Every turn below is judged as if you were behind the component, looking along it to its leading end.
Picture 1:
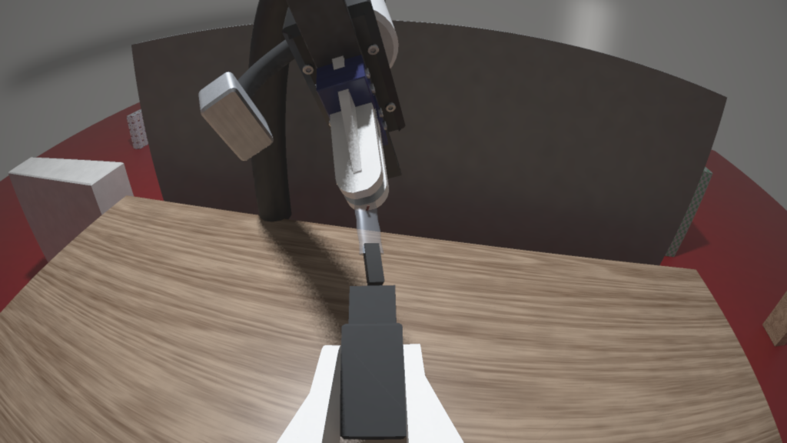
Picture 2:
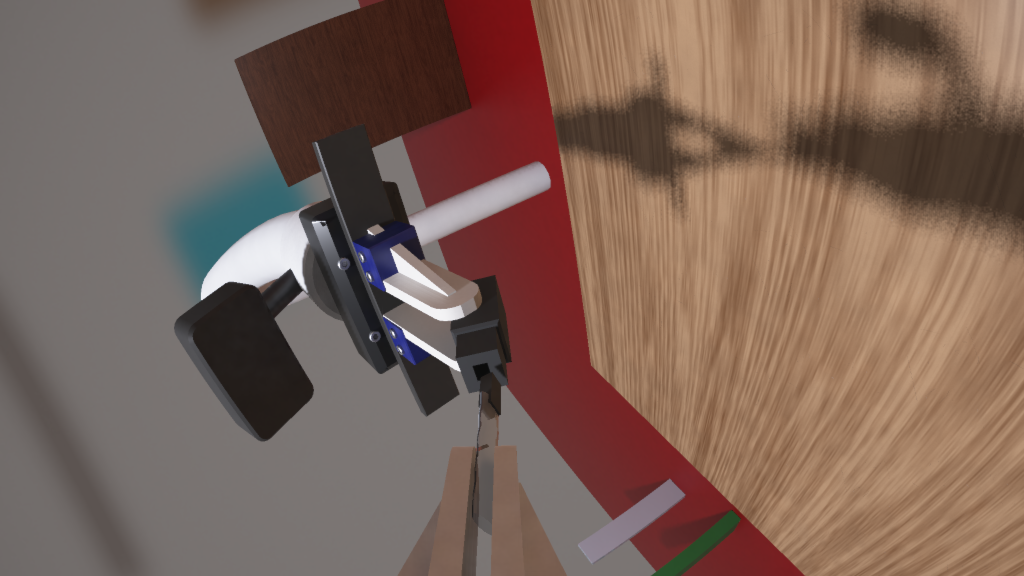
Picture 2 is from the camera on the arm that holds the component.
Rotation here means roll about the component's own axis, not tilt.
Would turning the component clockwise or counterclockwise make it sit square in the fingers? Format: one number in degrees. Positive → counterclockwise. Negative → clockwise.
-27
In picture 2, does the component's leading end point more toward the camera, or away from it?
Away
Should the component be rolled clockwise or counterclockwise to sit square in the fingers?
Clockwise
